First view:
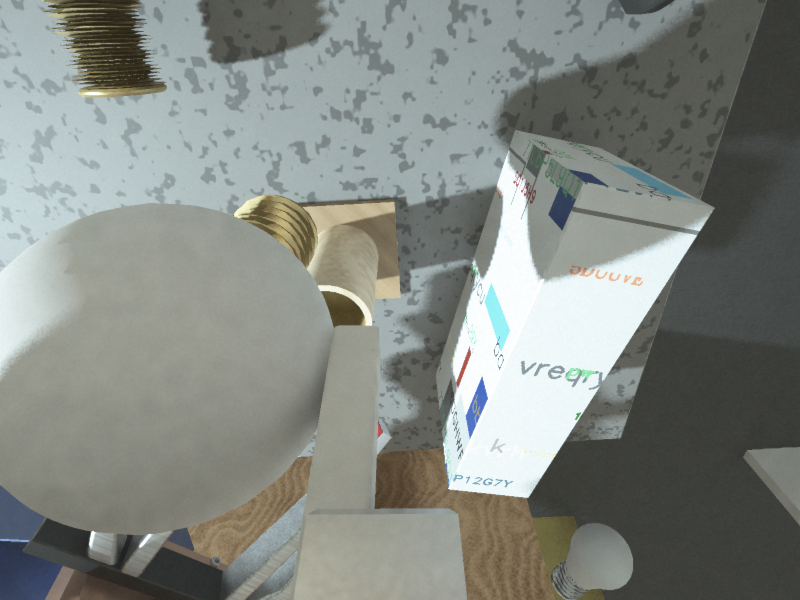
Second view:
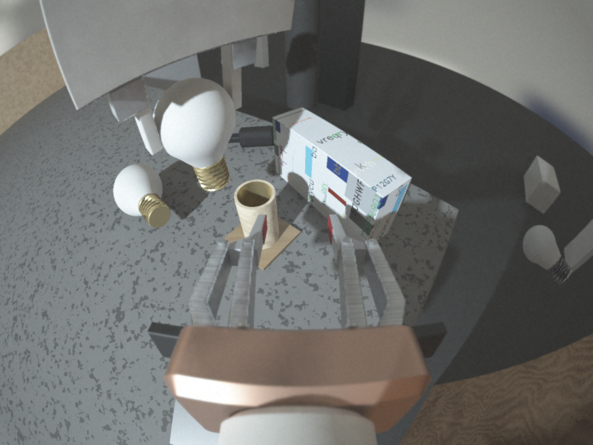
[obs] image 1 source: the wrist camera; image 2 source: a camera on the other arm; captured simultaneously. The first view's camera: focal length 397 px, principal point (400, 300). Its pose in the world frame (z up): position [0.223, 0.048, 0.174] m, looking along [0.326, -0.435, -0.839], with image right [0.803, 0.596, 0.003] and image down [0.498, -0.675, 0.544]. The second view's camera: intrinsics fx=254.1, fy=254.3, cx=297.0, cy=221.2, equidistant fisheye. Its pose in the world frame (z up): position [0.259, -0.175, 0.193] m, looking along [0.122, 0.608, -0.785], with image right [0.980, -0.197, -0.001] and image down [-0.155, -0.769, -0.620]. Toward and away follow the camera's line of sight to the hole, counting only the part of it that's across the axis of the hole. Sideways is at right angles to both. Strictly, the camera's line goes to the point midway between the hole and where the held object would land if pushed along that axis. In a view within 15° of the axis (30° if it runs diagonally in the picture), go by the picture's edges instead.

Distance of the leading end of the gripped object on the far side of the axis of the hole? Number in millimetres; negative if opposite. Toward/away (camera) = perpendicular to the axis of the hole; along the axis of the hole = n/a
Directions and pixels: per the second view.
25.4

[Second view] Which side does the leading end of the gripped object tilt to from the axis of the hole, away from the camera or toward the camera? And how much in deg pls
1° away
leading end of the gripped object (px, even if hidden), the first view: (278, 233)
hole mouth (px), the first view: (328, 322)
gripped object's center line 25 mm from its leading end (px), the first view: (249, 271)
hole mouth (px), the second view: (254, 193)
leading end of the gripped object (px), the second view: (215, 180)
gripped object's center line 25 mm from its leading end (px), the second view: (207, 157)
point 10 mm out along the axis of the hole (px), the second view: (252, 184)
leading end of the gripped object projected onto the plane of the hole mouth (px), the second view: (215, 181)
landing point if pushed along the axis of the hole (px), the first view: (279, 232)

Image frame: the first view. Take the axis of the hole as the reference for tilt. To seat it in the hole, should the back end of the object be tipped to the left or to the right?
right
